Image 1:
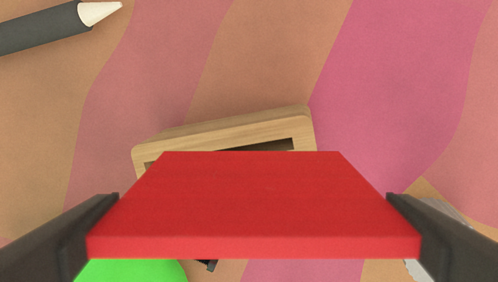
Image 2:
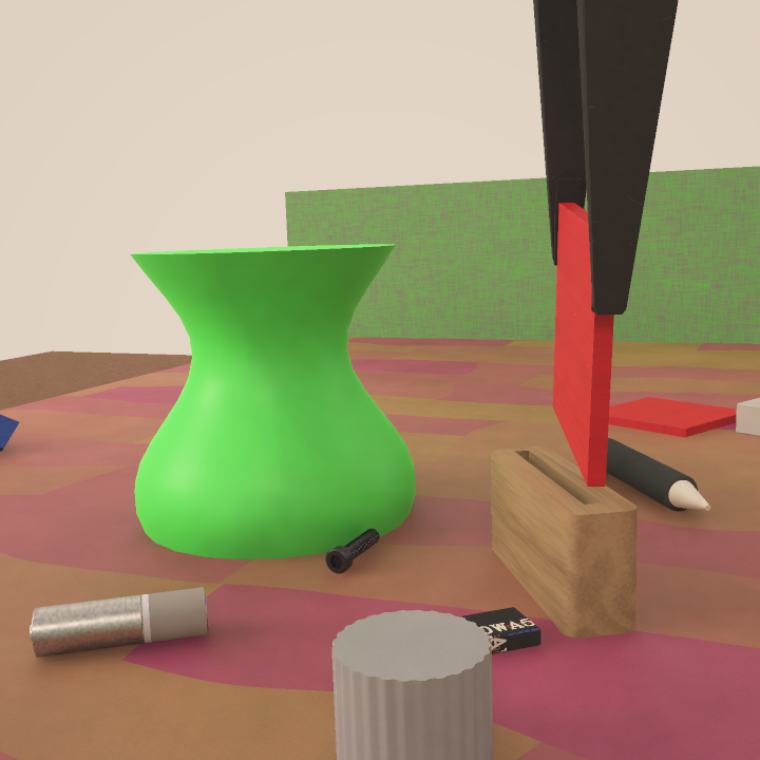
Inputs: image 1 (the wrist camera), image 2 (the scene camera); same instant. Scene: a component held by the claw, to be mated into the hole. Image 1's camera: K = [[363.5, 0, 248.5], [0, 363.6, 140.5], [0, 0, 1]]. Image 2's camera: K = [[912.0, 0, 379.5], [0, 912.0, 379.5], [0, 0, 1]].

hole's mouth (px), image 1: (216, 156)
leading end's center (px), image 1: (251, 157)
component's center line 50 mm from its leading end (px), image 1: (252, 207)
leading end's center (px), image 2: (576, 442)
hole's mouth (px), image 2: (553, 474)
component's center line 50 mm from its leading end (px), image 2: (582, 286)
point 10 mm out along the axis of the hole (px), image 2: (553, 445)
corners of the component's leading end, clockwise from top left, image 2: (552, 407), (567, 407), (605, 486), (587, 486)
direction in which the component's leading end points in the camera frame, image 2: [0.03, 0.96, 0.29]
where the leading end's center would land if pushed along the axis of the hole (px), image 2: (576, 488)
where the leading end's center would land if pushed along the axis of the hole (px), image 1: (255, 147)
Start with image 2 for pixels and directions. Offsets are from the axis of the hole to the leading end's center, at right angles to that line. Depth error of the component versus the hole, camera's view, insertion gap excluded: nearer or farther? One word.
nearer
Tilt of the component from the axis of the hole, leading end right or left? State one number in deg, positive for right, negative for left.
-2
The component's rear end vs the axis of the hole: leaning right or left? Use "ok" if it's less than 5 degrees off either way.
ok
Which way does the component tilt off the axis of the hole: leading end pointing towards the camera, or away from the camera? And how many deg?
away, 8 degrees
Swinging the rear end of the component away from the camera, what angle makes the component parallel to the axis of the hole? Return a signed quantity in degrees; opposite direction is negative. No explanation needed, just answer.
8
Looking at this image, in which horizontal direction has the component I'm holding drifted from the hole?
To the right.
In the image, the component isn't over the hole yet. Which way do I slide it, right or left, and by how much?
Left, 7.2 mm
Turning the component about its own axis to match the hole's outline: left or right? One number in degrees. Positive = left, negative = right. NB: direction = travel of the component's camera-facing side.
-12
